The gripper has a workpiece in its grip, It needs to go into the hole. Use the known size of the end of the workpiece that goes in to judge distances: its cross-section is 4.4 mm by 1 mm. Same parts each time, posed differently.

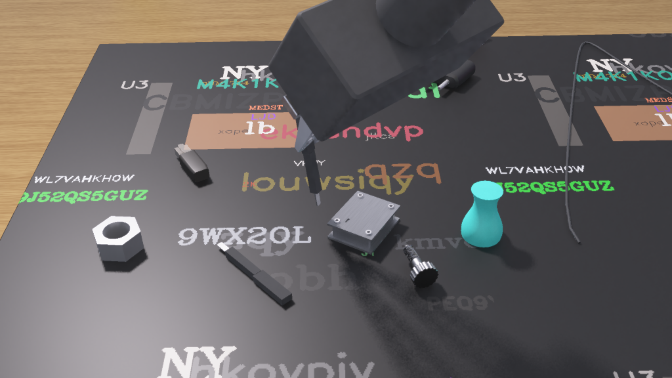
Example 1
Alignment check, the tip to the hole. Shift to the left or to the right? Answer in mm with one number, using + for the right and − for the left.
21.7

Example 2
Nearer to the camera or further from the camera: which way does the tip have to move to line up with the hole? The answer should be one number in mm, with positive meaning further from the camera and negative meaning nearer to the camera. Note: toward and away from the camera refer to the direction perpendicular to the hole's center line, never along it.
-11.7

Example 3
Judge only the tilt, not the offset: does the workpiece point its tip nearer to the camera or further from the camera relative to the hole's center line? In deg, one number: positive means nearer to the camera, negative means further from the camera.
6

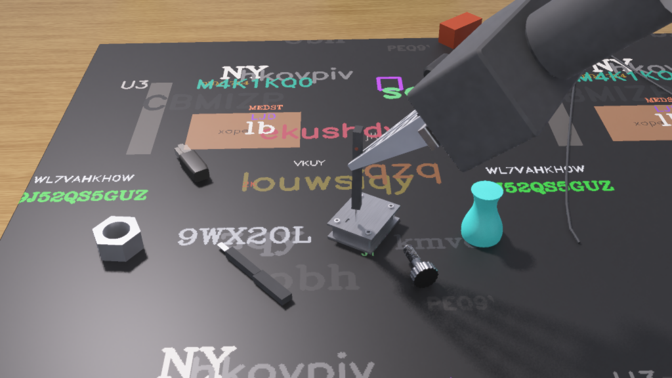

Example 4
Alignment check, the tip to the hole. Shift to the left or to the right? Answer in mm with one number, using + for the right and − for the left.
-6.7

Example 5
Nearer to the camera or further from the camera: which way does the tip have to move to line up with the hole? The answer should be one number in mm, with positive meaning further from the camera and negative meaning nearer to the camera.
3.8

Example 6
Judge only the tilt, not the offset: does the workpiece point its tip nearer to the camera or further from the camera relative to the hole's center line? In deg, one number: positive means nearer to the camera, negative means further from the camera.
1

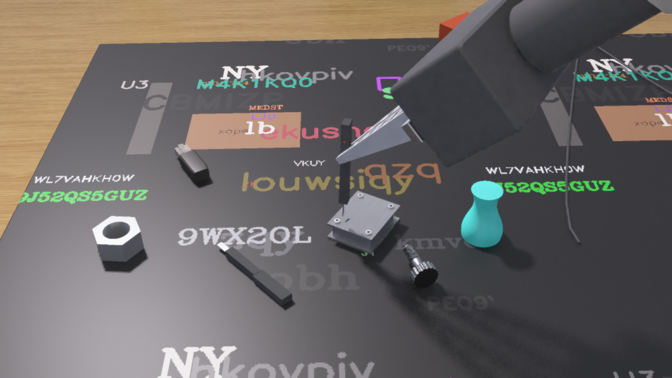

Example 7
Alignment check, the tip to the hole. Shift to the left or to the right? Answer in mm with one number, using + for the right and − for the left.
2.8

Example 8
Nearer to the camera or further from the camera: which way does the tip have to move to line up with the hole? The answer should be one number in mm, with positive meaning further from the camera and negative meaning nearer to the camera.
4.8

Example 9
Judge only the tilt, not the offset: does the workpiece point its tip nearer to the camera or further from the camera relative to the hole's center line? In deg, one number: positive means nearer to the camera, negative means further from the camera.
2

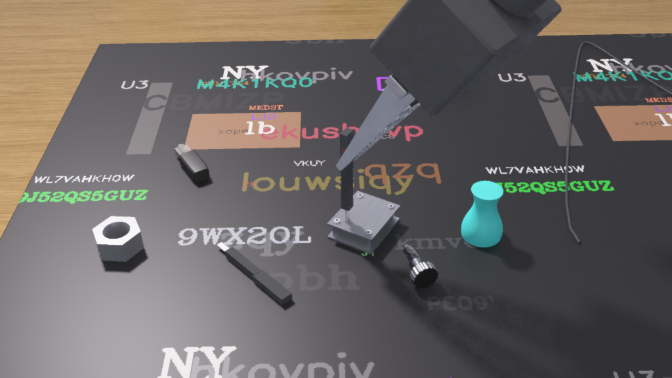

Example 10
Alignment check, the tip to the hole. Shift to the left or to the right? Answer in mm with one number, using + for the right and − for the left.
0.1

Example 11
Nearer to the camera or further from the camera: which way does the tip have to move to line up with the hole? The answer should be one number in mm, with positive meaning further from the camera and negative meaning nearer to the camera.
0.1

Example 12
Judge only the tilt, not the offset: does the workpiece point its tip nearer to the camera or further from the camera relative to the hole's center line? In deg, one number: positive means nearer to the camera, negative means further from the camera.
0

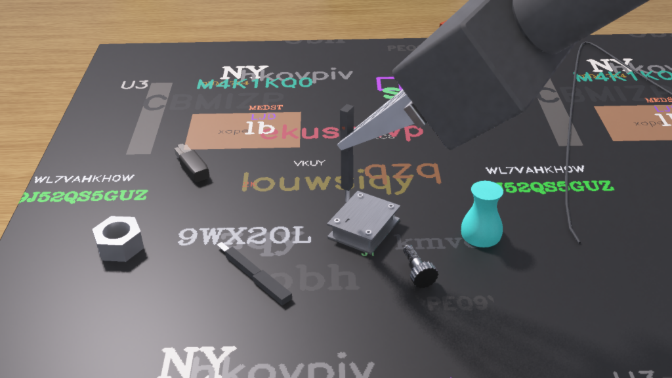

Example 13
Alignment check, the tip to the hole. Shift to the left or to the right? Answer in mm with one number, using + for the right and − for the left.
0.0

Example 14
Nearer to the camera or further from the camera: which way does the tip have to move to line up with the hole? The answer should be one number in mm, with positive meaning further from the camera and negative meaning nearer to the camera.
0.0

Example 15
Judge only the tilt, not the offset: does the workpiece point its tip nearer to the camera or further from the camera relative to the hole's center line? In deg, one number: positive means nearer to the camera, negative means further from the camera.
0

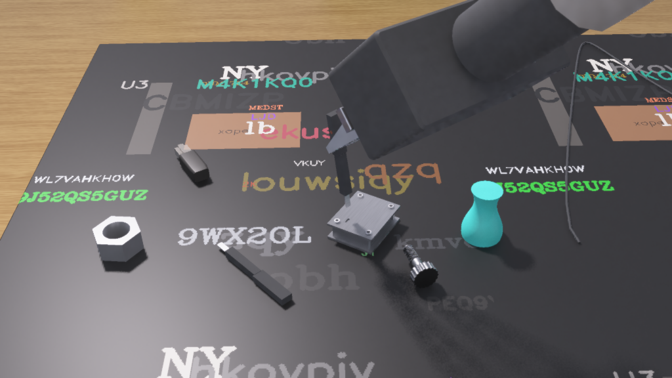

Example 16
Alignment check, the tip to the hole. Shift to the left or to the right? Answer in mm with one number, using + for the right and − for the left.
-0.7

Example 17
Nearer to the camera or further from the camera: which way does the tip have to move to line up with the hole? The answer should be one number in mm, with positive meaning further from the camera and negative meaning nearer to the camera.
-3.3

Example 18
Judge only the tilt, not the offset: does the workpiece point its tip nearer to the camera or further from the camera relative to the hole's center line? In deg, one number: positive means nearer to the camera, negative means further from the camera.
3

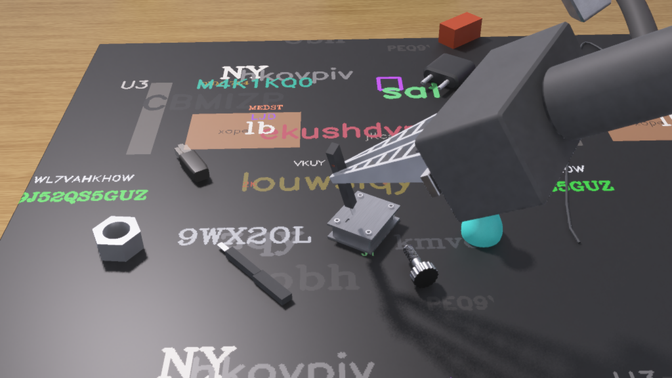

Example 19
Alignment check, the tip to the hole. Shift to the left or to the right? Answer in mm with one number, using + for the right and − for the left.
-5.1

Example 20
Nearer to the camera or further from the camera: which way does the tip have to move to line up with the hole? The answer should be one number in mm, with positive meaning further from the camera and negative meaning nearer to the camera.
3.3

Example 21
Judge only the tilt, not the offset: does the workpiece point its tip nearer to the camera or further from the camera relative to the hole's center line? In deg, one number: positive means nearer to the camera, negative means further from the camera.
-18
